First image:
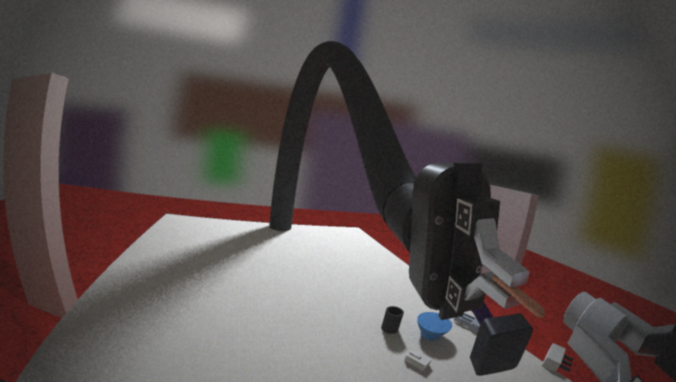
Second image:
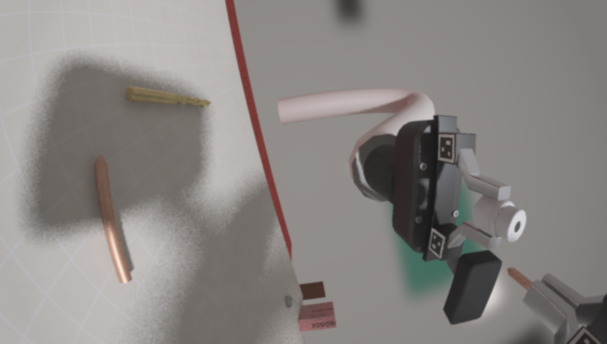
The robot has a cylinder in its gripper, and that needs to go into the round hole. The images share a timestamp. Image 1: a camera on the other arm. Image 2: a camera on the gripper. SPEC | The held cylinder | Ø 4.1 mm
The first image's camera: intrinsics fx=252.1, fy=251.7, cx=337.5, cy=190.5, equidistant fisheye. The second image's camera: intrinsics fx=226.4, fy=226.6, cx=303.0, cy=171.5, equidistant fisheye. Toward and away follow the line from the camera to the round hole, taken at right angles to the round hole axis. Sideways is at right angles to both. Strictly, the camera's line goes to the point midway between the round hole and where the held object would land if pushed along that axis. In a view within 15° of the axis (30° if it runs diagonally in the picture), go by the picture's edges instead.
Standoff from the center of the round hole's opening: 0.2 mm
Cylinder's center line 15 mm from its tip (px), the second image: (528,285)
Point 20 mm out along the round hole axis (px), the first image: (546,285)
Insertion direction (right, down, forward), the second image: [-0.04, -0.16, 0.99]
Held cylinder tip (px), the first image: (544,315)
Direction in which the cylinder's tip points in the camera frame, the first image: [0.04, 0.15, -0.99]
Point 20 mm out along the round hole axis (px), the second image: (551,243)
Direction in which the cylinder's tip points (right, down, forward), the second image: [-0.01, -0.19, 0.98]
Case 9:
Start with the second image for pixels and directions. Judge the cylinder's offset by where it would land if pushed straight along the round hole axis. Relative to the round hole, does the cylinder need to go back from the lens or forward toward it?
Forward toward the lens, 12.0 mm.
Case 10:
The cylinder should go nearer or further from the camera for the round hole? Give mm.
Nearer, 12.0 mm.
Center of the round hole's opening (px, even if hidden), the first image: (575,307)
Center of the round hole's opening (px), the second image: (517,226)
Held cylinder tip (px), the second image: (508,268)
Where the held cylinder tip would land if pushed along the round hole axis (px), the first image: (544,315)
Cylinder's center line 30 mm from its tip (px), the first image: (500,280)
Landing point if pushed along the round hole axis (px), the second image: (507,268)
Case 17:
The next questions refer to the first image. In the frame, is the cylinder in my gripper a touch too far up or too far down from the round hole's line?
down
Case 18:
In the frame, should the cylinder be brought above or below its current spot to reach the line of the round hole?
Above
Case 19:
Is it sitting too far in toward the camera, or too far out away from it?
Too far in toward the camera
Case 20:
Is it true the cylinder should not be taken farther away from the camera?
No
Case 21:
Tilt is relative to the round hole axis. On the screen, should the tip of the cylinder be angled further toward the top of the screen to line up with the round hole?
No
